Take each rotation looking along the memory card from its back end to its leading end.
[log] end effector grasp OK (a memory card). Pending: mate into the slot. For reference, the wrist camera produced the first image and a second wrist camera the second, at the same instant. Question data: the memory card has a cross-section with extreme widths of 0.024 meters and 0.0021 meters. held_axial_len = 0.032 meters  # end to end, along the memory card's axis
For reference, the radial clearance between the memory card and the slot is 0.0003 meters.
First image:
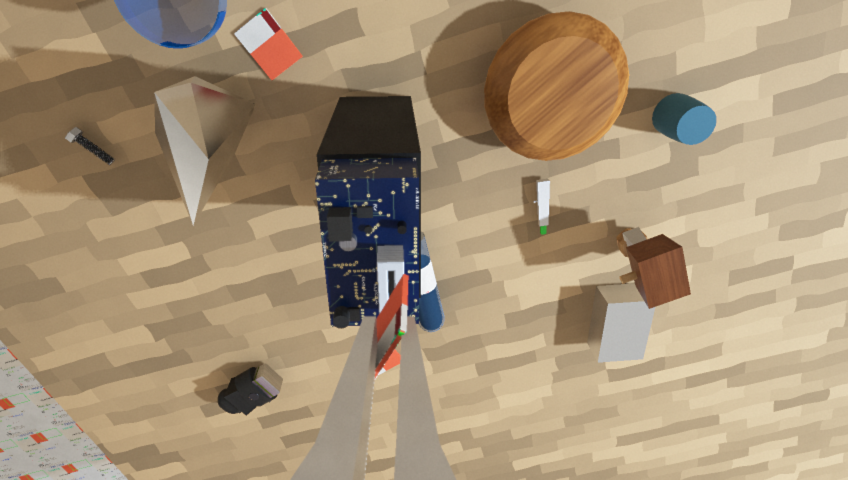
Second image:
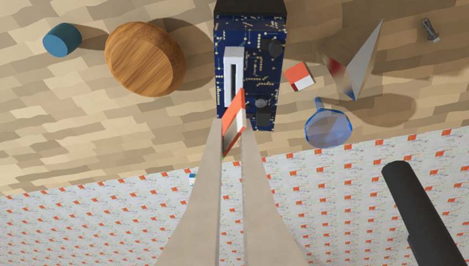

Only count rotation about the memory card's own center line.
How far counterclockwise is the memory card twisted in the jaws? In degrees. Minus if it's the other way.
-27
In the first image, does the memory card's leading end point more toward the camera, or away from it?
Away
